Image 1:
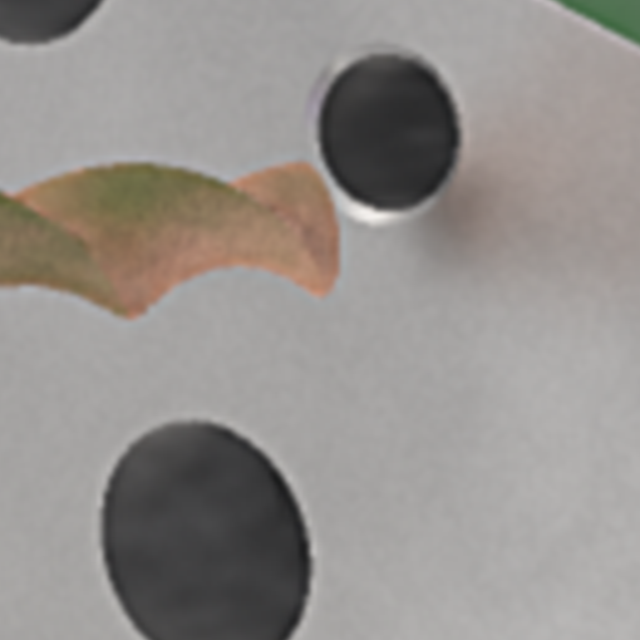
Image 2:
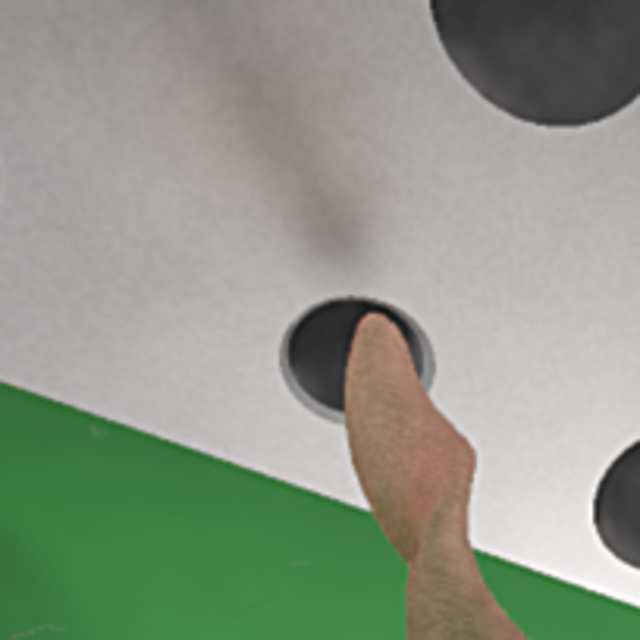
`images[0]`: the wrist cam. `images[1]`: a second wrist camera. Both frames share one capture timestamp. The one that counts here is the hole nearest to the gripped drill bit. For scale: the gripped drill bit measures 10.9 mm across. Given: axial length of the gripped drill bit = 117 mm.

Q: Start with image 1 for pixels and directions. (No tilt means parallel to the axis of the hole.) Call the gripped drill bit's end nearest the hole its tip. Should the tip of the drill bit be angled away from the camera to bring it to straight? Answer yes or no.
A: no
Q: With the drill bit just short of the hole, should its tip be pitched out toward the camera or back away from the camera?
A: Out toward the camera
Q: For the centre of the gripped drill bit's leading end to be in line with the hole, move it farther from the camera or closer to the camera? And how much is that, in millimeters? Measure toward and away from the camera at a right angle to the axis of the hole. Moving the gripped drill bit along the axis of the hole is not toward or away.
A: 1.5 mm closer
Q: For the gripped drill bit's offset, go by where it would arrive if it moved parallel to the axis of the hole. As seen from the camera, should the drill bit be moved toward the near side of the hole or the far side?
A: near
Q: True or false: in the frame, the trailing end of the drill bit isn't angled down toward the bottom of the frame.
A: True
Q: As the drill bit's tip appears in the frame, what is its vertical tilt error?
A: Tip tilted down
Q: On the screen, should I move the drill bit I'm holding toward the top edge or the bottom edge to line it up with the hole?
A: top
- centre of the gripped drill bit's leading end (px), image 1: x=311, y=229
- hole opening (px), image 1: x=380, y=133
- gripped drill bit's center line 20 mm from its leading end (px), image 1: x=175, y=238
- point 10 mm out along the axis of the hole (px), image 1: x=316, y=141
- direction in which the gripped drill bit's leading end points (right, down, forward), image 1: [0.56, 0.03, 0.82]
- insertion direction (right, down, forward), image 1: [0.60, -0.03, 0.80]
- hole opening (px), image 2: x=359, y=364
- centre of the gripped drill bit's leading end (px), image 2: x=385, y=363
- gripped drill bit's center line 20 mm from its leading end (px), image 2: x=429, y=506
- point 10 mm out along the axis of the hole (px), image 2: x=383, y=423
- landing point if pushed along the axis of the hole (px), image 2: x=360, y=301
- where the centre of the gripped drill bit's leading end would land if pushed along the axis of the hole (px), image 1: x=377, y=217
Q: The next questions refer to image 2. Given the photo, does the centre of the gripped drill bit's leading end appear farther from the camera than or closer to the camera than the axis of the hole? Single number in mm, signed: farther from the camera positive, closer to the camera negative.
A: -6.5
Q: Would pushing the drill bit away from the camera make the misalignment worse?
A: No
